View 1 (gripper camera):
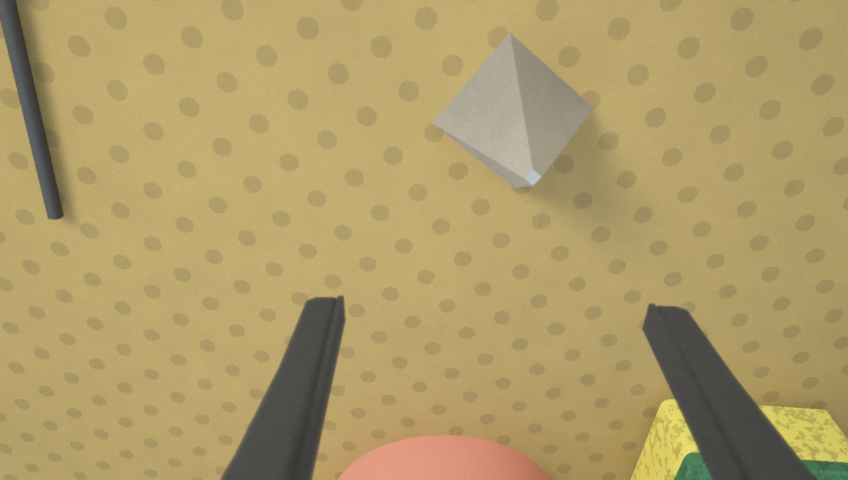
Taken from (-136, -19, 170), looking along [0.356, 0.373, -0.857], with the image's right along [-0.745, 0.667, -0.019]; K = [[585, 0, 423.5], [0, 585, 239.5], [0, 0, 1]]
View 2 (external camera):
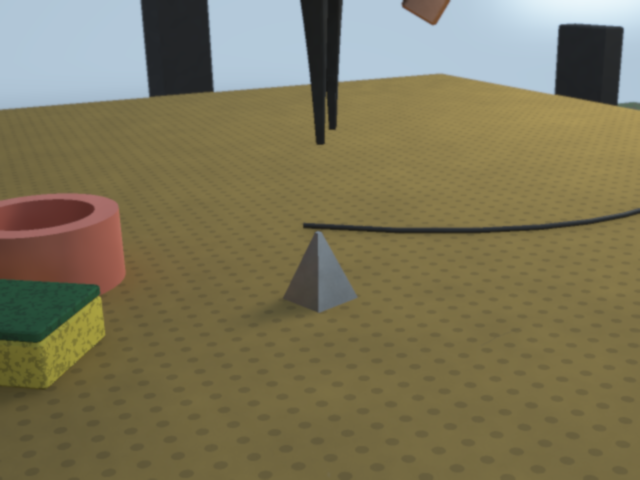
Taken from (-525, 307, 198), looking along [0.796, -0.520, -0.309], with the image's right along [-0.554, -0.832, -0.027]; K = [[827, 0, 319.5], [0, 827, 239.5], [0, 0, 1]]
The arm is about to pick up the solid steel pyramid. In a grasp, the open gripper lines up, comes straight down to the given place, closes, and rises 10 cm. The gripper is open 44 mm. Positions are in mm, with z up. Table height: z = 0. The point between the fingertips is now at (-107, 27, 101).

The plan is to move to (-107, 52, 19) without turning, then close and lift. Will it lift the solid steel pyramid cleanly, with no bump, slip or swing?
No
